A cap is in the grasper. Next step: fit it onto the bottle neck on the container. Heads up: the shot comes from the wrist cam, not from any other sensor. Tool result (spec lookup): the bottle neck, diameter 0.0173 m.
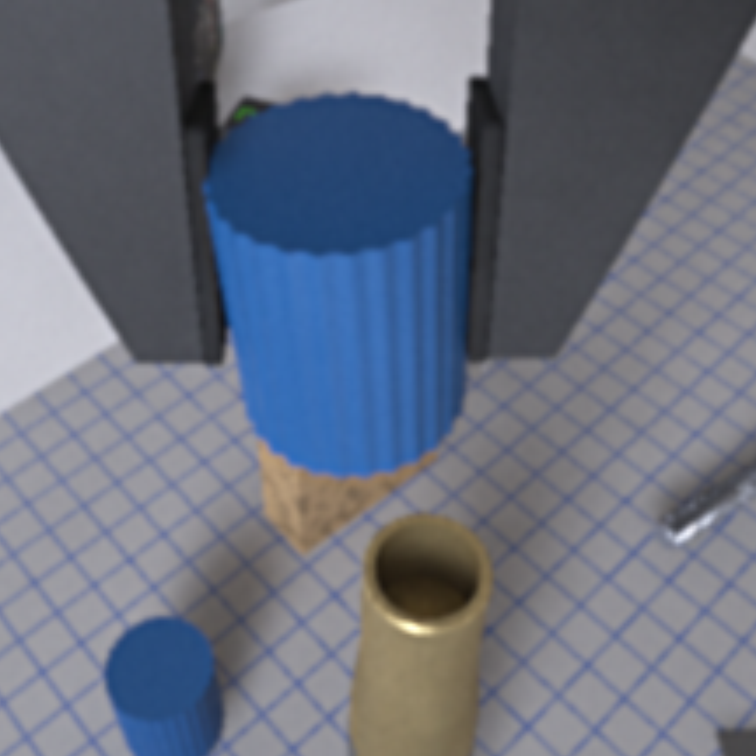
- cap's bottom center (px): [354, 387]
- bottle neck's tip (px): [427, 569]
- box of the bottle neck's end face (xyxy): [361, 511, 493, 631]
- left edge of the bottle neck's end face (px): [361, 564]
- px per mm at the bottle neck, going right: 7.6
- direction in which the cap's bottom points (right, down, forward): [0.07, 0.74, 0.67]

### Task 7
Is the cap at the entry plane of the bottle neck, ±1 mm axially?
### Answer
no
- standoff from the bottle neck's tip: 42.5 mm
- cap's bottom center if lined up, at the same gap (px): [447, 363]
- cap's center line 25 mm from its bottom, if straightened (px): [354, 204]
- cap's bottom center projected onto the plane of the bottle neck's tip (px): [353, 591]

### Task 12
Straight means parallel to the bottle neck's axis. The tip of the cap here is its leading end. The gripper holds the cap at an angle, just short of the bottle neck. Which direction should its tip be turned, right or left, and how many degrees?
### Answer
Left, 3 degrees

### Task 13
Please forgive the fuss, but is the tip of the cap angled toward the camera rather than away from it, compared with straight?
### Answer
Yes

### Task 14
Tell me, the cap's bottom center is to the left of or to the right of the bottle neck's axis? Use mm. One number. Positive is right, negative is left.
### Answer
-9.4

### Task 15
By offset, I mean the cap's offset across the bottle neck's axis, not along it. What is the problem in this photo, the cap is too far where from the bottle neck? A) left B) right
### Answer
A

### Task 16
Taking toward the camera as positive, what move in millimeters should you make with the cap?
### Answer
-3.9 mm
